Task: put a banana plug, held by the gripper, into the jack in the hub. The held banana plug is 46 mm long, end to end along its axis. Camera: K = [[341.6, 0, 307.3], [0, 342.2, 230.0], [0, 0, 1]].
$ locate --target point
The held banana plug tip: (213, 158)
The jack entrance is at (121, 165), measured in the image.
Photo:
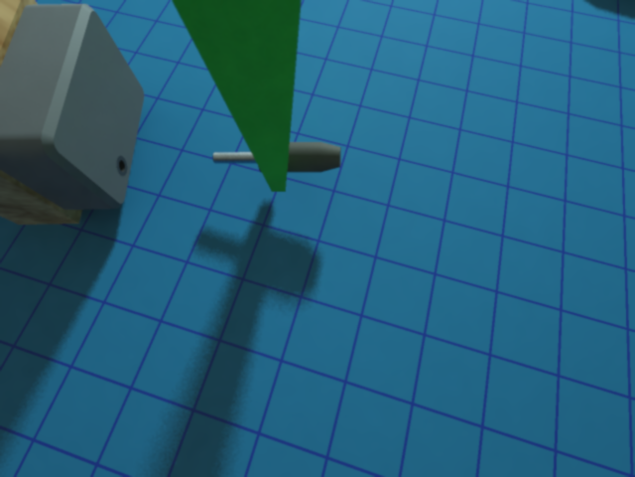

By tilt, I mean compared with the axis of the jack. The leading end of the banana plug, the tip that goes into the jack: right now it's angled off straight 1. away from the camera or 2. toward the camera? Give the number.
1

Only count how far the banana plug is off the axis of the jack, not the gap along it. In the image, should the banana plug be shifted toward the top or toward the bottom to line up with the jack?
Toward the bottom

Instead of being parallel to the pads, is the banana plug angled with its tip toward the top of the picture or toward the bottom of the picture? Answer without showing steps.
Up

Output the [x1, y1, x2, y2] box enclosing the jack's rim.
[118, 160, 125, 171]

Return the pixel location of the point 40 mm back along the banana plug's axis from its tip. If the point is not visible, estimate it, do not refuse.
(321, 157)

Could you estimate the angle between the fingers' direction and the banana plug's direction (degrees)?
83°

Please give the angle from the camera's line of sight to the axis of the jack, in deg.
62°

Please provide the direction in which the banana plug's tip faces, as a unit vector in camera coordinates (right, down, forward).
[-0.99, -0.02, 0.14]

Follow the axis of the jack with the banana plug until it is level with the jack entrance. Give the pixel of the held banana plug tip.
(120, 159)
